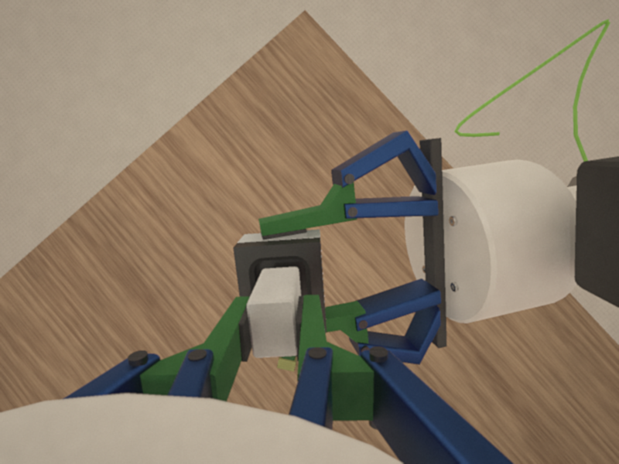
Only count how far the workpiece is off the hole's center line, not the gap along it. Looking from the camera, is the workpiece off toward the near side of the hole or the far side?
Near side
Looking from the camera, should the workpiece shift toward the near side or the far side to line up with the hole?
Far side
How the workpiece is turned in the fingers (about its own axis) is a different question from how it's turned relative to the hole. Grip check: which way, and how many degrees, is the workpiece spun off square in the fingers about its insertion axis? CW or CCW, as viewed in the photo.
CCW 2°
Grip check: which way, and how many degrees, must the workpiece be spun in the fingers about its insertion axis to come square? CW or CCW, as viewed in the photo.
CW 2°
